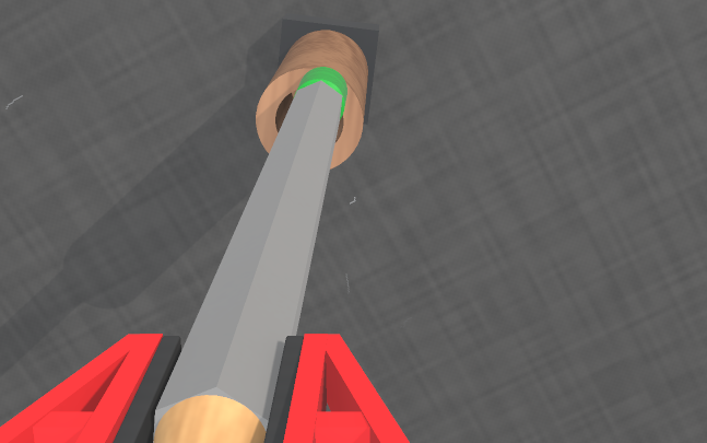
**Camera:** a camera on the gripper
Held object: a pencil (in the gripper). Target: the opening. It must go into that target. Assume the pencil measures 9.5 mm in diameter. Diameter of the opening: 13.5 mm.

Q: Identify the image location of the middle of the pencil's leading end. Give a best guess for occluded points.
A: [323, 89]
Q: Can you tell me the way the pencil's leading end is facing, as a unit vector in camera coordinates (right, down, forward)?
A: [0.00, -0.28, 0.96]
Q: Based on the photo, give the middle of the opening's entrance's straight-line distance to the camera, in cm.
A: 19.2 cm
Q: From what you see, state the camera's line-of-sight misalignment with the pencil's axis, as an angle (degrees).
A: 12°
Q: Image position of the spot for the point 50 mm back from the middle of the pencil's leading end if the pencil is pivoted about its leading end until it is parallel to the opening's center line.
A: [302, 158]
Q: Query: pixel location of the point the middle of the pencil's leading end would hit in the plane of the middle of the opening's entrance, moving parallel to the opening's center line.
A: [323, 89]
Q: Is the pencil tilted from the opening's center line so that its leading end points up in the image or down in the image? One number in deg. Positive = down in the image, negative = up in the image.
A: 0
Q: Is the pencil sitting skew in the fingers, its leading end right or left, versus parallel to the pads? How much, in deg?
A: 0°
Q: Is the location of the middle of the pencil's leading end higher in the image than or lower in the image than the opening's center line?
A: higher
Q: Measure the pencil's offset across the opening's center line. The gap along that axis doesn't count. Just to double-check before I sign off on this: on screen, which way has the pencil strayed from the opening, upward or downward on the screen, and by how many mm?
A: Upward, 6.4 mm
